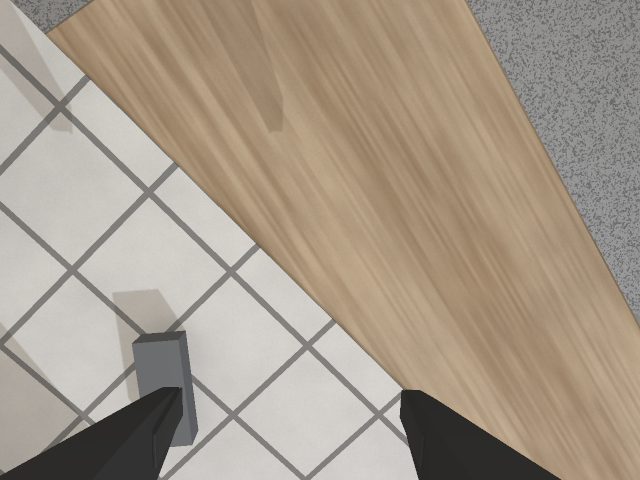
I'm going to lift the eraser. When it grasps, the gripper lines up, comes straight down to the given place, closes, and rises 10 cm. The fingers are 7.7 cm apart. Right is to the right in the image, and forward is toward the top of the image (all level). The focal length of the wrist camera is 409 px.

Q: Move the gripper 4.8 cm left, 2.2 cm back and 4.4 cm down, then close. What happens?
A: It's held firmly, and lifts cleanly.

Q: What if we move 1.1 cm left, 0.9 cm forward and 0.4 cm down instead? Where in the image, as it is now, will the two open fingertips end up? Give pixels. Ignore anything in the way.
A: [154, 373] and [369, 376]

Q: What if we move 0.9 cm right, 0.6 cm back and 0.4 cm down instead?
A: [210, 411] and [420, 412]

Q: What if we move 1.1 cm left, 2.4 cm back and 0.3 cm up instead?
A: [153, 469] and [370, 470]

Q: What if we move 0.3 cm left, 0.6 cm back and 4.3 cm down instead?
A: [205, 361] and [373, 364]
